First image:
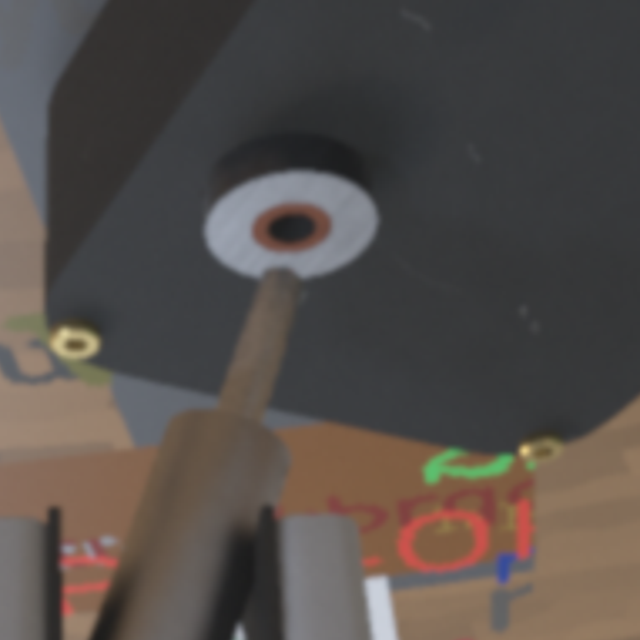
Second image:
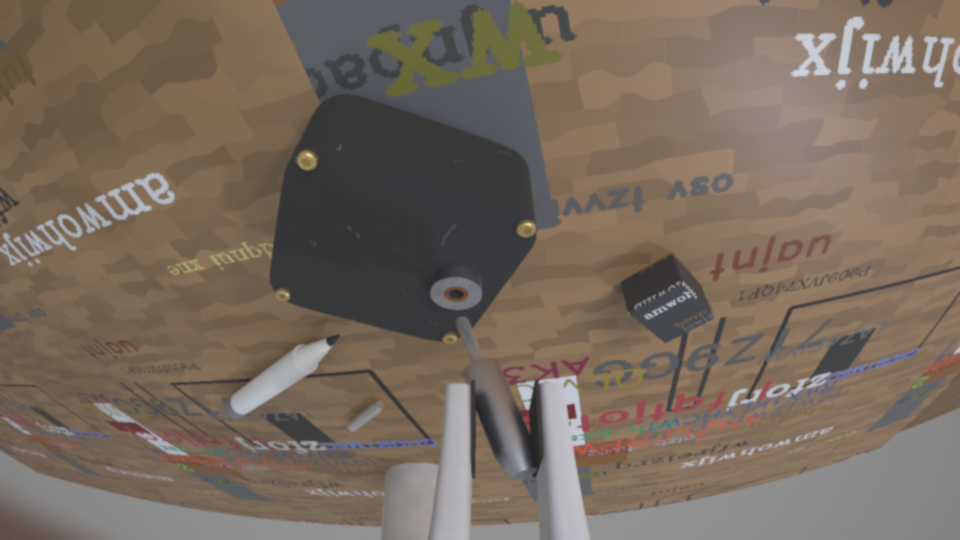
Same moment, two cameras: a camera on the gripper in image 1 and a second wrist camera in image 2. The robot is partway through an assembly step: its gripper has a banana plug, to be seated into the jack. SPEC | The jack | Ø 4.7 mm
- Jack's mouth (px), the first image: [291, 227]
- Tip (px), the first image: [284, 276]
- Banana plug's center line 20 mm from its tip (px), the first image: [221, 466]
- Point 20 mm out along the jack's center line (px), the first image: [310, 412]
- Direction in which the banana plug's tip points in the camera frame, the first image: [0.33, -0.72, 0.62]
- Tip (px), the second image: [461, 319]
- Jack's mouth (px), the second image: [456, 294]
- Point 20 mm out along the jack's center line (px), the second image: [454, 350]
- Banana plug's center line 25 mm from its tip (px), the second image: [489, 389]
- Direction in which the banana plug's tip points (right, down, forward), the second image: [-0.33, -0.69, 0.64]
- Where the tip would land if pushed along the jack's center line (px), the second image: [461, 299]
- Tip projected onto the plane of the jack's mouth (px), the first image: [277, 208]
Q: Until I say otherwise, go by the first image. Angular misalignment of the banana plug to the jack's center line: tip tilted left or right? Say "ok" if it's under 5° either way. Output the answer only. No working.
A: Right
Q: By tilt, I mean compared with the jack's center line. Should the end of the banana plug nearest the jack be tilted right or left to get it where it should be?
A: left
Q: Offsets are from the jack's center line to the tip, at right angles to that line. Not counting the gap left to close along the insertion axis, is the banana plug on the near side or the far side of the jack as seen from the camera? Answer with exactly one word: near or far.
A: near
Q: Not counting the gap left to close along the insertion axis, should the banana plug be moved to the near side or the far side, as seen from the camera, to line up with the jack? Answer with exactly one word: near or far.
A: far
